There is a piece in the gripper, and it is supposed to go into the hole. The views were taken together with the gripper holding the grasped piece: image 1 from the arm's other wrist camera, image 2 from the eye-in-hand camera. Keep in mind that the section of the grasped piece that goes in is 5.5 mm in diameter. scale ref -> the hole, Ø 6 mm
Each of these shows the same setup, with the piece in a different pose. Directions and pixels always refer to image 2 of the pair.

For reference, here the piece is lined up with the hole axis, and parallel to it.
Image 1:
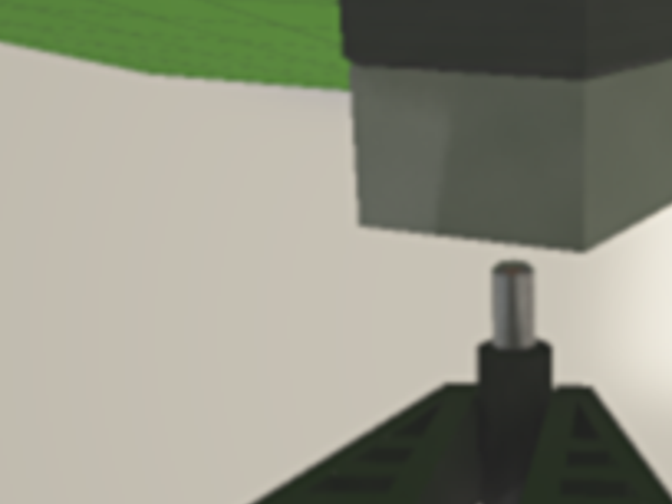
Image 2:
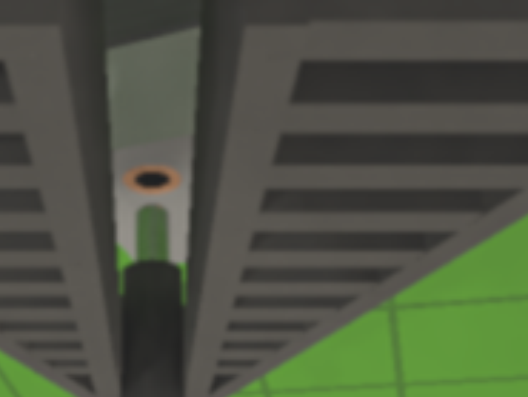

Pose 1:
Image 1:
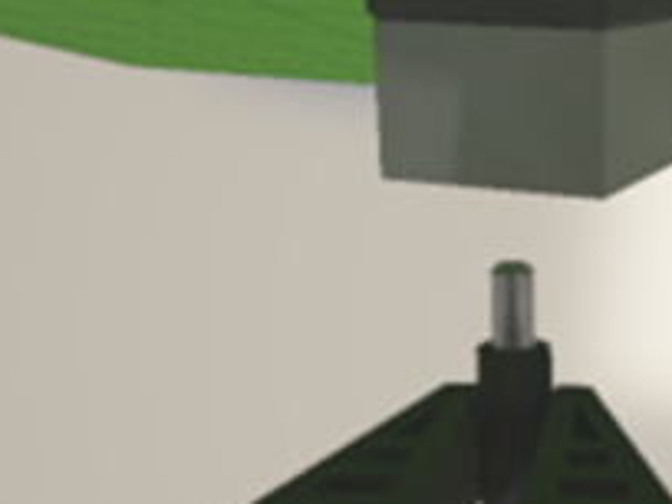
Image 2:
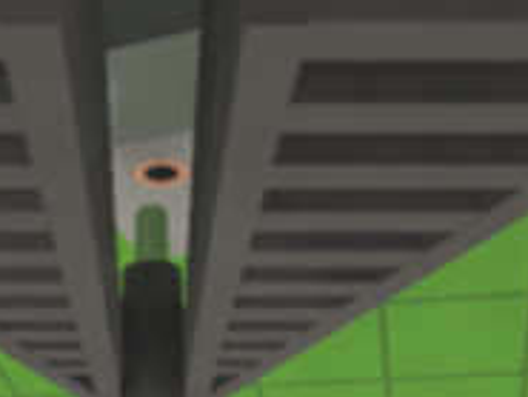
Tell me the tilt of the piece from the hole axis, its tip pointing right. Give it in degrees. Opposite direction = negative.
0

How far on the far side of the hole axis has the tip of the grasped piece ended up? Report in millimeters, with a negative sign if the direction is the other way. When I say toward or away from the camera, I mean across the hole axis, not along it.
-6.1

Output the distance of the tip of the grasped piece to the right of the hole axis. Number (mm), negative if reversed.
-1.6
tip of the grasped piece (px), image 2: [151, 209]
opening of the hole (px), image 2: [161, 173]
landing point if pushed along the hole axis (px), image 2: [151, 154]
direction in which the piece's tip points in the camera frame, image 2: [0.00, -0.95, 0.32]
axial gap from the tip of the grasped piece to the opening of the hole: 10.0 mm
